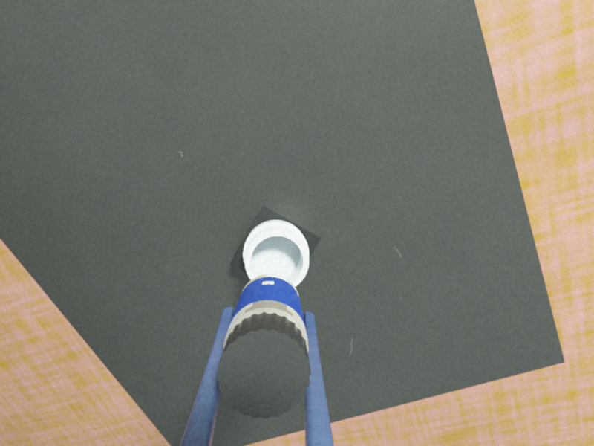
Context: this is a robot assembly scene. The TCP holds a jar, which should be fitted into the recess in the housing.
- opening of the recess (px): (277, 261)
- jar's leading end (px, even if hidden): (269, 301)
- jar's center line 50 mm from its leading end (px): (265, 360)
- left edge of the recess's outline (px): (250, 262)
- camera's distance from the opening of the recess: 18.9 cm
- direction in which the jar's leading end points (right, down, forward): [-0.05, -0.09, 0.99]
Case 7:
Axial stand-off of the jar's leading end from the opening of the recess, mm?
Can't tell exactly from nearly end-on: roughly 30 to 50 mm. A side view would help.
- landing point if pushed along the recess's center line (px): (269, 272)
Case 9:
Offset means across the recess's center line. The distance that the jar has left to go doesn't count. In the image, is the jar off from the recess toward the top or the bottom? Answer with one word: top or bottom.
bottom
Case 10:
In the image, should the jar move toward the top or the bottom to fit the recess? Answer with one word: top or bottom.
top
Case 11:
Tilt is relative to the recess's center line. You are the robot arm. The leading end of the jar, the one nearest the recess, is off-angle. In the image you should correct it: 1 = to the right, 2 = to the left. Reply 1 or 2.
2
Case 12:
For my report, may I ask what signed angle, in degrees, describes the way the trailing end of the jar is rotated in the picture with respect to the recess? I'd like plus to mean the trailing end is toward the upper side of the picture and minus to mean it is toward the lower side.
+2°
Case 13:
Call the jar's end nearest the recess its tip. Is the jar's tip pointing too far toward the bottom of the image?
Yes
